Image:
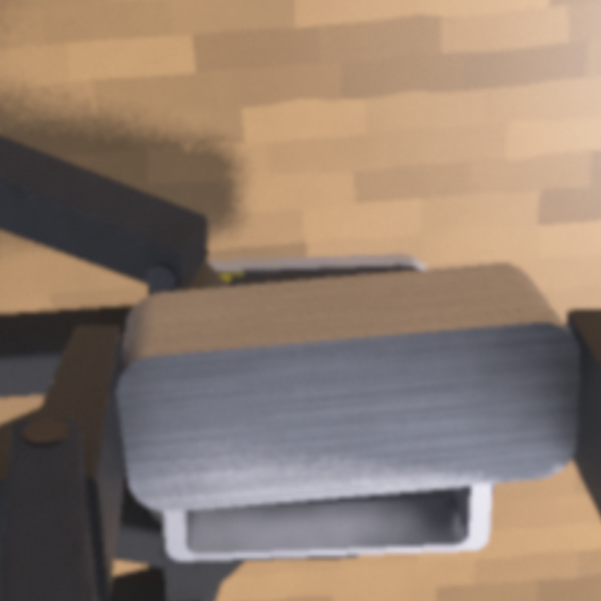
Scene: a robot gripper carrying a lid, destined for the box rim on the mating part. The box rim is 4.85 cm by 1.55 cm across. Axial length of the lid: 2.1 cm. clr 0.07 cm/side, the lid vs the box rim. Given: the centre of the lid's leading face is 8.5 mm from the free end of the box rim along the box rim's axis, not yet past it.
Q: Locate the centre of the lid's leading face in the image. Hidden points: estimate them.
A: (332, 349)

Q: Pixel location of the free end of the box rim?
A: (327, 510)

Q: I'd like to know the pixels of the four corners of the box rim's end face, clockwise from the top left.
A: (161, 470), (493, 458), (487, 549), (167, 561)

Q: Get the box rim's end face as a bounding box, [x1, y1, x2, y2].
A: [161, 458, 493, 561]

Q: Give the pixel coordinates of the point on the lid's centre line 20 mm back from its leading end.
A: (349, 415)

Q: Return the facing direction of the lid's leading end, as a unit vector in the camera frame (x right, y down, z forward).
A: [-0.03, -0.40, 0.92]

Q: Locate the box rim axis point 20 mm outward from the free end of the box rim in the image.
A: (340, 586)

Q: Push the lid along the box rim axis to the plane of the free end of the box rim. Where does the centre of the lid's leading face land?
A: (327, 326)

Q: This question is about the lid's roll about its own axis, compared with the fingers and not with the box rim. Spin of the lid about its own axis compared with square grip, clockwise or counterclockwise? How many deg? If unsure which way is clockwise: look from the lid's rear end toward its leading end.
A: Counterclockwise, 3°

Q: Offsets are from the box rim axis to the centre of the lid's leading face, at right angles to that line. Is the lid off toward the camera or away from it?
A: toward

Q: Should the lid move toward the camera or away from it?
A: away

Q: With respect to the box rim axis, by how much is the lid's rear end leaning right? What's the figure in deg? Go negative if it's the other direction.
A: 1

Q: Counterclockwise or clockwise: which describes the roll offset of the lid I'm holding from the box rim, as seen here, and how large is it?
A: Counterclockwise, 3°.

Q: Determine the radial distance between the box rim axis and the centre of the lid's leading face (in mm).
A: 29.4 mm
